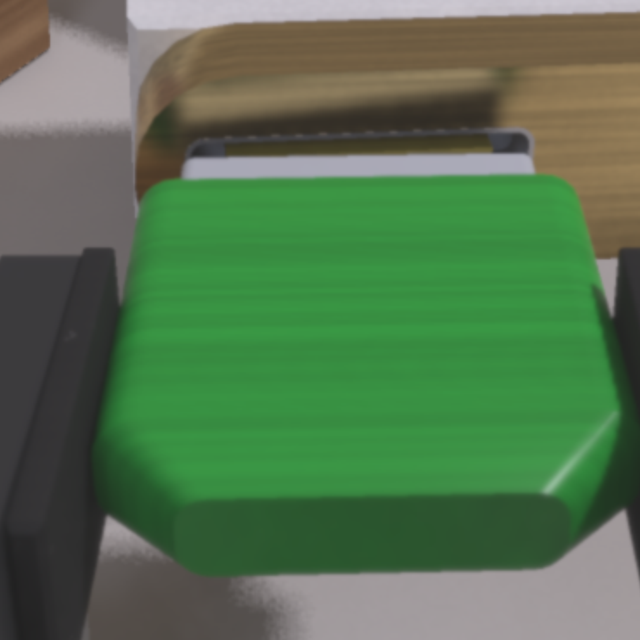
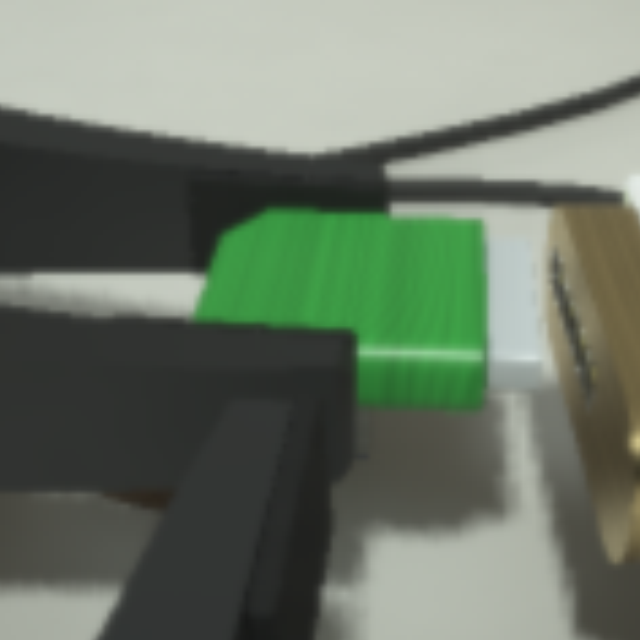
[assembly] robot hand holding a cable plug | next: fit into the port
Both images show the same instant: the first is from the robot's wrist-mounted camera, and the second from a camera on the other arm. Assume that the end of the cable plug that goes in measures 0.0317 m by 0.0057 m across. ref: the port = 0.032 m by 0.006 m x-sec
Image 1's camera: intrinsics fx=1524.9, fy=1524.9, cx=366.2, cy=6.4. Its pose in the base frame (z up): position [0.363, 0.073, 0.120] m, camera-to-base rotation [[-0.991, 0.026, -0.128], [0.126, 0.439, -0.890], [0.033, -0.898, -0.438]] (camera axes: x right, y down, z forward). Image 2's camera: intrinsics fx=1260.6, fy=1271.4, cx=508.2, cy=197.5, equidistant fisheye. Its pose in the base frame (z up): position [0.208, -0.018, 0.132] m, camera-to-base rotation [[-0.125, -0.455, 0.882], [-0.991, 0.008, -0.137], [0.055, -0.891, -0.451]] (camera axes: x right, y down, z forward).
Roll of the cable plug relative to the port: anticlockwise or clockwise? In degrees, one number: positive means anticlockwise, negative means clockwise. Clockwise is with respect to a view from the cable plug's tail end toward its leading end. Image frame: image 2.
1.9
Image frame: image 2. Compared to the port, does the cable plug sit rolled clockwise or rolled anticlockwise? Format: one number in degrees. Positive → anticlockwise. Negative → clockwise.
1.9
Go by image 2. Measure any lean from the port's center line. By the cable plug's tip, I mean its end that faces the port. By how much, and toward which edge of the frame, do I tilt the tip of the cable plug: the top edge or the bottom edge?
3.1° toward the top edge
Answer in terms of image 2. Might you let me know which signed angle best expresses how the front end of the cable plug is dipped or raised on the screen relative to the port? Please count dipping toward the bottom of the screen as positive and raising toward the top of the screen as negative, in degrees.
+3.1°
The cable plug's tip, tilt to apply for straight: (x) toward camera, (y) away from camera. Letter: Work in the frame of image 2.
y
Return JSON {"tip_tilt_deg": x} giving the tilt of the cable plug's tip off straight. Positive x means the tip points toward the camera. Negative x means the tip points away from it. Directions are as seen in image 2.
{"tip_tilt_deg": 4.7}
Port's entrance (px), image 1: [361, 164]
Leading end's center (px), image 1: [358, 181]
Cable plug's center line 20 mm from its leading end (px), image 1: [363, 317]
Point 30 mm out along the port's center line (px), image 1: [409, 372]
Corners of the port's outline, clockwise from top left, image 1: [190, 143], [530, 131], [525, 184], [191, 198]
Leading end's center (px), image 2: [534, 309]
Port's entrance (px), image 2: [570, 321]
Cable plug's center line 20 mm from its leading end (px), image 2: [382, 304]
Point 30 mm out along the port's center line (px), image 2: [342, 325]
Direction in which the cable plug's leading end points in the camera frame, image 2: [1.00, 0.04, 0.05]
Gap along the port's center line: 5 mm
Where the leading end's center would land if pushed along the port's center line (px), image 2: [570, 309]
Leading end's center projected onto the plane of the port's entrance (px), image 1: [351, 153]
